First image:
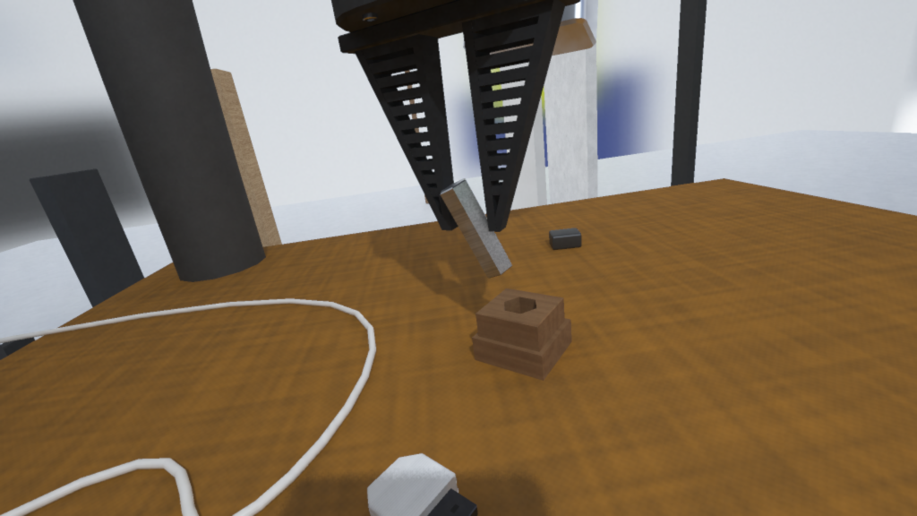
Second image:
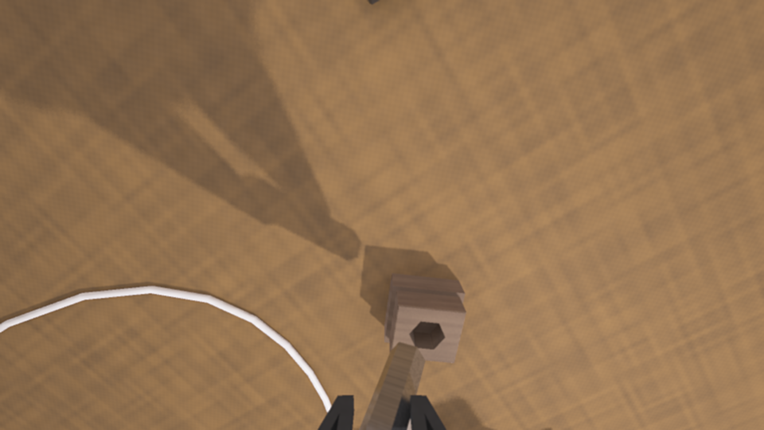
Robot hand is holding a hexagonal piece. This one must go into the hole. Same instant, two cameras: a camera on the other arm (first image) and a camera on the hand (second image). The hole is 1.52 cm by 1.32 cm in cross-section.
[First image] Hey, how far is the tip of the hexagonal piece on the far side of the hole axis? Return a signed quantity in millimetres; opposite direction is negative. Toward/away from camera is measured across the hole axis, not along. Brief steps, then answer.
The first image: tip at (499, 270), hole at (519, 305)
The second image: tip at (408, 354), hole at (427, 335)
Let g be the gap along the axis, d the offset away from the first image's camera, and s the offset to the right in the first image
s ≈ -7.0 mm
In the first image it looks 15.1 mm out along the axis: 0.89 g + 0.46 d + 0.01 s = 15.1
In the second image it looks 5.0 mm out along the axis: 0.65 g - 0.75 d - 0.15 s = 5.0
Solving: g = 13.7 mm, d = 6.6 mm
Final answer: 6.6

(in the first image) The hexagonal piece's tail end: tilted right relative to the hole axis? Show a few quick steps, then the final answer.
Tip at (499, 270)
30 mm back along its center line: (465, 208)
If it were straight, that would be at (492, 200)
The difference has a component of 28.1 px left
At about 2.51 px/mm, that's 28.1 / 2.51 = 11.2 mm
Its tail end leans asin(11.2 / 30) = 22° that way, so its tip points right
Final answer: no

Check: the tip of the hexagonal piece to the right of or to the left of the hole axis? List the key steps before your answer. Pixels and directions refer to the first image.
Tip at (499, 270), hole at (519, 305)
Gap along the axis ≈ 13.7 mm
Pushed straight in, it lands at (502, 299)
Its miss has a component of 16.7 px left
Scale that way ≈ 2.38 px/mm
Offset = 16.7 / 2.38 = 7.0 mm
Final answer: left

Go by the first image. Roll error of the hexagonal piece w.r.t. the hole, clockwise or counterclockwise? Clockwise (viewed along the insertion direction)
counterclockwise

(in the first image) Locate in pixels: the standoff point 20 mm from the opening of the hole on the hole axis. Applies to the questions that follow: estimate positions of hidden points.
(516, 260)

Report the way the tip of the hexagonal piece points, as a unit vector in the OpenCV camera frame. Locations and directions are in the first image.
[0.49, 0.83, 0.26]

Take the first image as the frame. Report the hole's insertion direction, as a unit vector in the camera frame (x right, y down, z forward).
[0.13, 0.93, 0.34]

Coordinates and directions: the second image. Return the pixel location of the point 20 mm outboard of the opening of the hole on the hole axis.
(435, 375)

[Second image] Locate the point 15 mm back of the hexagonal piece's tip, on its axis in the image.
(395, 392)

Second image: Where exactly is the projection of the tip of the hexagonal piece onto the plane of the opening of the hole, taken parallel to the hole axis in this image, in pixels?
(405, 329)
